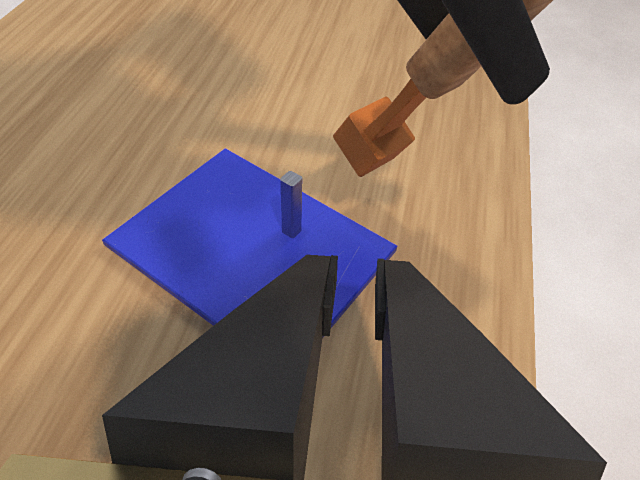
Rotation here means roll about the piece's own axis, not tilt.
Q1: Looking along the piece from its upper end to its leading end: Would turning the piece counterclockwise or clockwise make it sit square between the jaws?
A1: Clockwise
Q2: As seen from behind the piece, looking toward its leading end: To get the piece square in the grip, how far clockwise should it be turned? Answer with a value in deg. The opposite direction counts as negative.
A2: 11
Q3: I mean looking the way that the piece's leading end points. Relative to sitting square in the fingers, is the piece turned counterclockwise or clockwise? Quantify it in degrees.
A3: Counterclockwise, 11 degrees
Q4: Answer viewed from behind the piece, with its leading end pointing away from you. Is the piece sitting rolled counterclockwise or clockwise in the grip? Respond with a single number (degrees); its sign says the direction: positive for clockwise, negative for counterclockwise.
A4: -11
